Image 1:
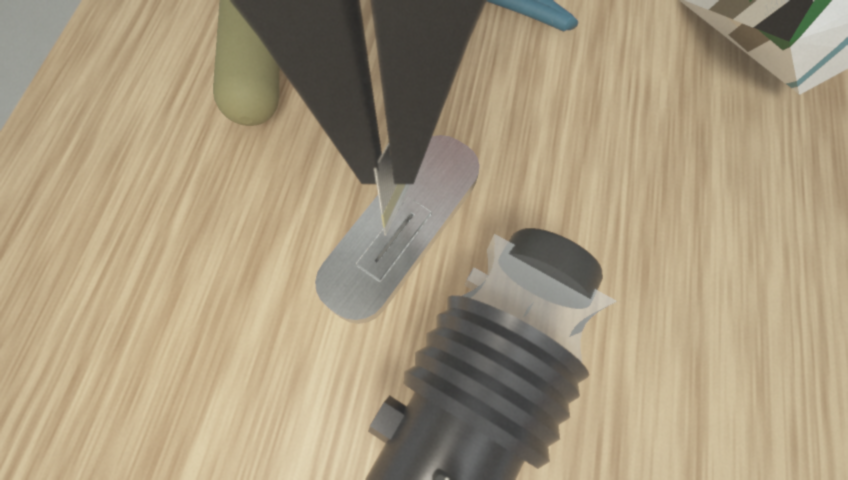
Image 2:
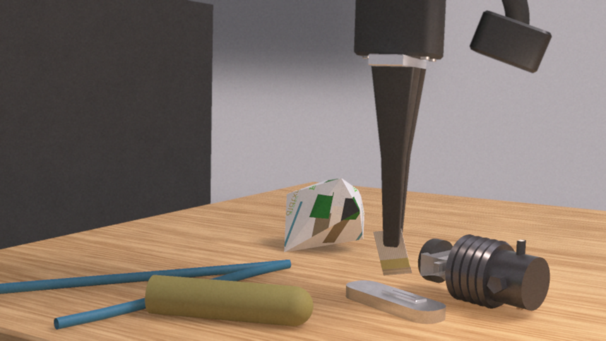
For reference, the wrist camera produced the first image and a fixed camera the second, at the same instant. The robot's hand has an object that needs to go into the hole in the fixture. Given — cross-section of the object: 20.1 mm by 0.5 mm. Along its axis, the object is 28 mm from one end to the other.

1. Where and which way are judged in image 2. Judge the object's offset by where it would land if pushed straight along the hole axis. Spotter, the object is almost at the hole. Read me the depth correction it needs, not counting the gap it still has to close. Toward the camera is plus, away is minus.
+2.0 mm
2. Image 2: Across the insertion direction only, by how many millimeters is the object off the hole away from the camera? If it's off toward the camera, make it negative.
+2.0 mm
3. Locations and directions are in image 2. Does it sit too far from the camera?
Yes.
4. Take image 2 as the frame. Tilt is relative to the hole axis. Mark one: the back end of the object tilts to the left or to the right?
left
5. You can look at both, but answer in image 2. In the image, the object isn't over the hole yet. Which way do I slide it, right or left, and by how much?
Right, 4.5 mm
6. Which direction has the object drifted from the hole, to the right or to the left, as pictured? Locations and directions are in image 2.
It has drifted to the left.
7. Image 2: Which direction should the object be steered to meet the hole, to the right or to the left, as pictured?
It should be steered to the right.
